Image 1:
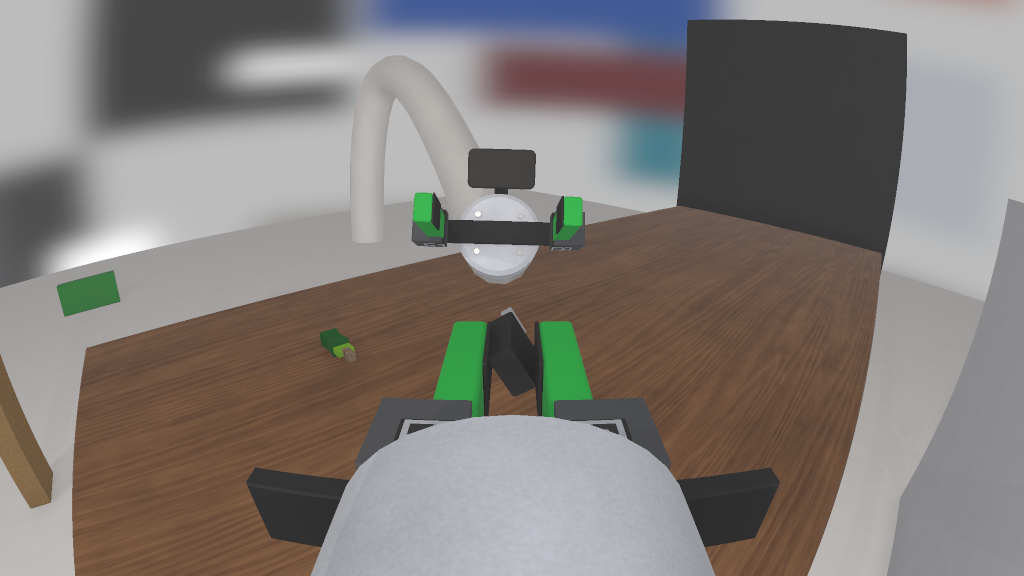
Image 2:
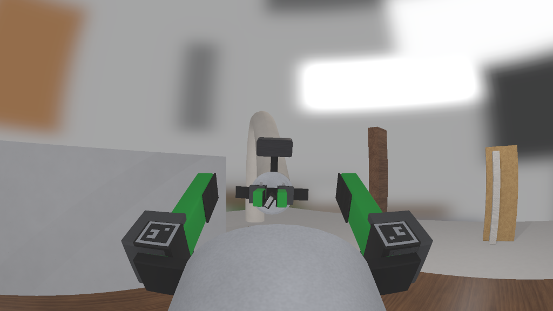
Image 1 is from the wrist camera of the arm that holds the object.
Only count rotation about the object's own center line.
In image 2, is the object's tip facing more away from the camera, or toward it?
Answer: toward

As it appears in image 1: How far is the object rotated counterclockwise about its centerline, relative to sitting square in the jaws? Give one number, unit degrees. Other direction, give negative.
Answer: 30

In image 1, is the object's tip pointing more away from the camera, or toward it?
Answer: away
